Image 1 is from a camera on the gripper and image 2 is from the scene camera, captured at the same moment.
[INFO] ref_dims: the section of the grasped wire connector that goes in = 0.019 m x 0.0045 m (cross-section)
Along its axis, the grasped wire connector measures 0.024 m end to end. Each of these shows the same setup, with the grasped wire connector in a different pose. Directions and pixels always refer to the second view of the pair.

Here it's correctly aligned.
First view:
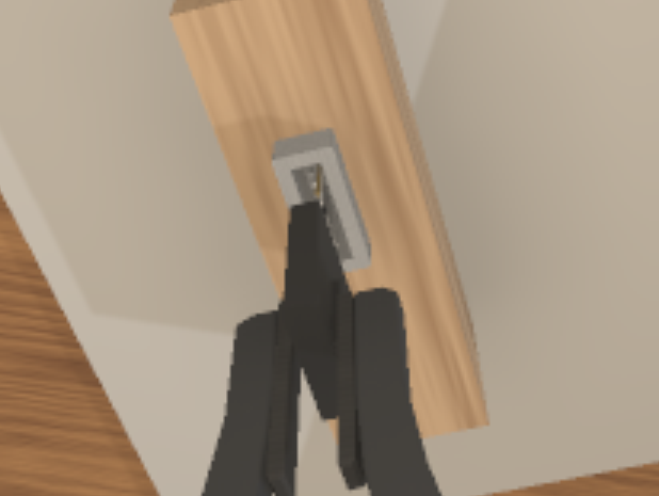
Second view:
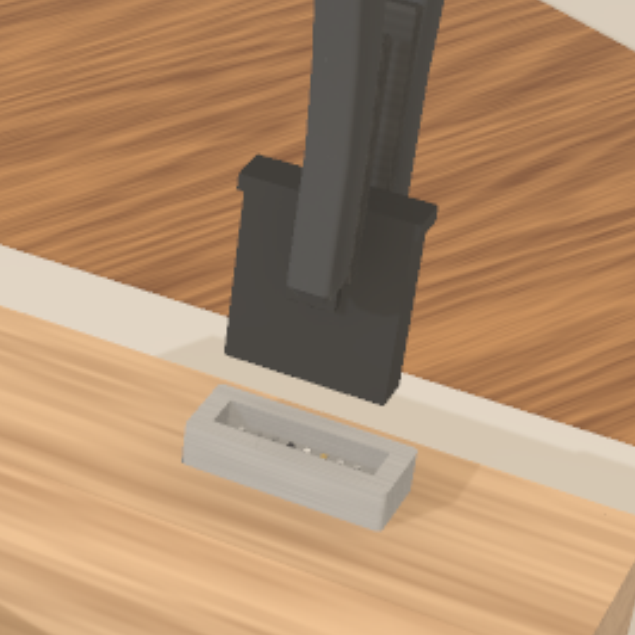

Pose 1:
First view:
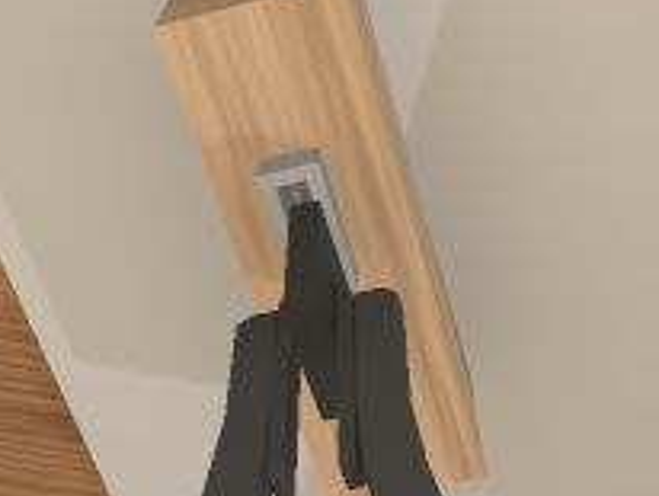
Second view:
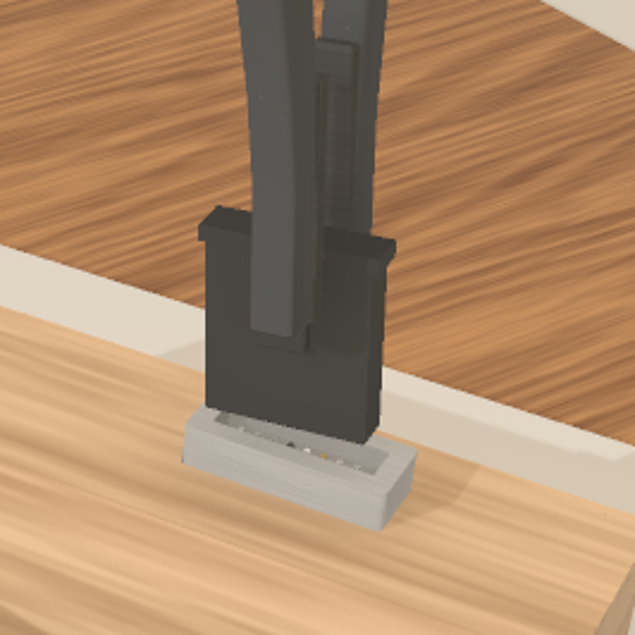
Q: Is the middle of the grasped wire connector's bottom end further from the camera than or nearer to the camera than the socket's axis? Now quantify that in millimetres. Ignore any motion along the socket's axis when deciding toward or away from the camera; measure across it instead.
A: nearer, 2 mm
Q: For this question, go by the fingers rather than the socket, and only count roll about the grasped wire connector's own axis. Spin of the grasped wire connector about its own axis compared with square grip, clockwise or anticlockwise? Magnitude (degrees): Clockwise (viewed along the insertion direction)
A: 0°
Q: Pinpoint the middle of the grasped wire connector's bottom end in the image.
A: [291, 417]
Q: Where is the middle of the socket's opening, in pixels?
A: [300, 436]
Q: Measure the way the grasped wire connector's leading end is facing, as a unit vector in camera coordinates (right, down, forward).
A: [0.10, 0.85, 0.52]
